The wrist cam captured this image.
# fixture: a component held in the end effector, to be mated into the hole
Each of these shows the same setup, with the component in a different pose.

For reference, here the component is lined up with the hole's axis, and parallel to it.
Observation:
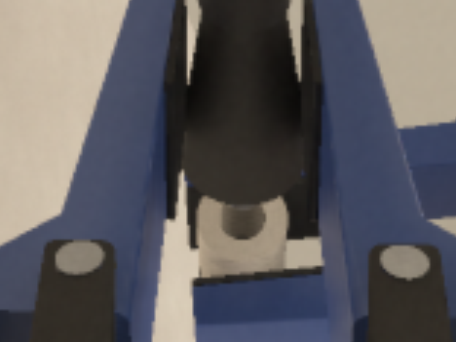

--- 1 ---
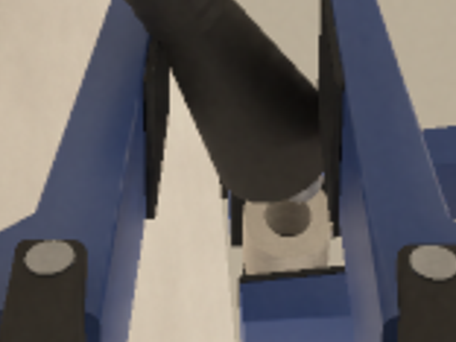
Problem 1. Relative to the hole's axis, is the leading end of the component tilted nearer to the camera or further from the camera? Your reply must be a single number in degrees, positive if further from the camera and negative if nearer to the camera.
3
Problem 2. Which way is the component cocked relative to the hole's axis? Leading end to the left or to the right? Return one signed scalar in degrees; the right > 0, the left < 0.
21

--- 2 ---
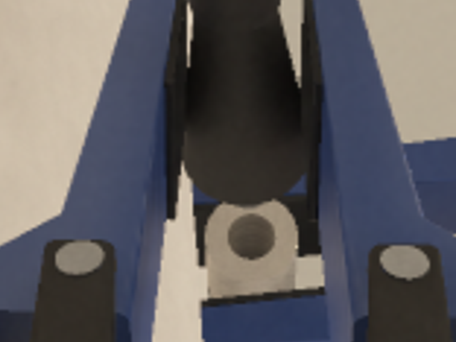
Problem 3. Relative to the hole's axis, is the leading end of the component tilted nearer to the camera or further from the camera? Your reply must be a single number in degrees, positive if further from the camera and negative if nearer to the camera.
0
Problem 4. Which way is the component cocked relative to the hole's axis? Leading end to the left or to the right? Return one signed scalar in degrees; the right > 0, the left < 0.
2

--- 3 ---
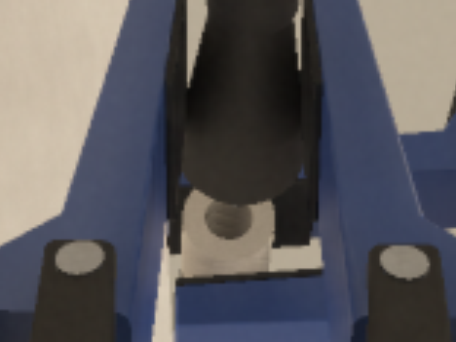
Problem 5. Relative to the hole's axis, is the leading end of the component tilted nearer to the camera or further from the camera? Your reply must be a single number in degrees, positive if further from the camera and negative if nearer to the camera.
4
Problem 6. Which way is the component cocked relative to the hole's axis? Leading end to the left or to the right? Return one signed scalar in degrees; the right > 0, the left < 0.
0

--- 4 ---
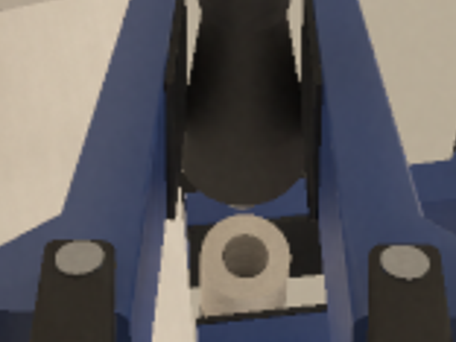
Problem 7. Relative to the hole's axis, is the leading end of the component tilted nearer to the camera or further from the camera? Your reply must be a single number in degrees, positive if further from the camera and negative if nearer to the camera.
2
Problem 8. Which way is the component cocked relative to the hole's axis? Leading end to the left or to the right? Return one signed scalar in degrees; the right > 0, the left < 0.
1

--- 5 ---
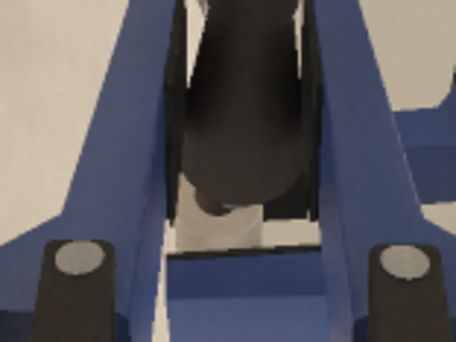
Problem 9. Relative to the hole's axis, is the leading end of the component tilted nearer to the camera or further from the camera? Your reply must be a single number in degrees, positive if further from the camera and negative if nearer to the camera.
0
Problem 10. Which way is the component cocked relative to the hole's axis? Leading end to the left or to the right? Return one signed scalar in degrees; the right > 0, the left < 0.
-2

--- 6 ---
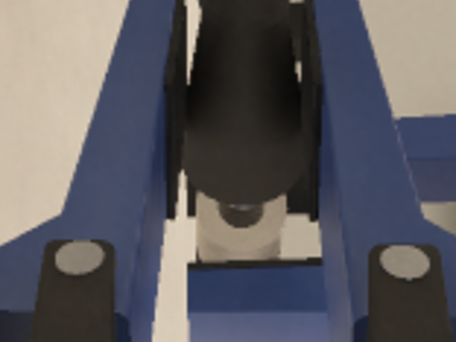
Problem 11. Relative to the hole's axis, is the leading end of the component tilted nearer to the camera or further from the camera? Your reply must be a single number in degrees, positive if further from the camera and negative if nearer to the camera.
-7
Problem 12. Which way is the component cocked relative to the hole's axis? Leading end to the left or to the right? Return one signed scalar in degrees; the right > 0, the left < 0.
2

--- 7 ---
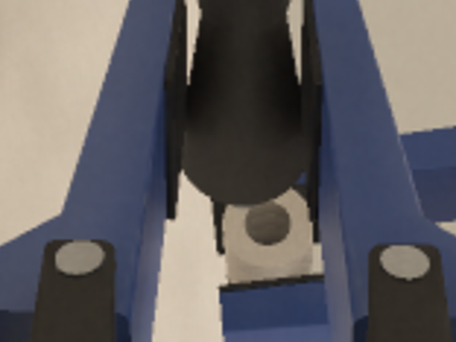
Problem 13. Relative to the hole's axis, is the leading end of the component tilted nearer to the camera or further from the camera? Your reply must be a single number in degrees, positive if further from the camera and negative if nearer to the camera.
0
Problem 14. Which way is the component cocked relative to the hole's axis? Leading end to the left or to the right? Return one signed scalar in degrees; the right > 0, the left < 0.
-2
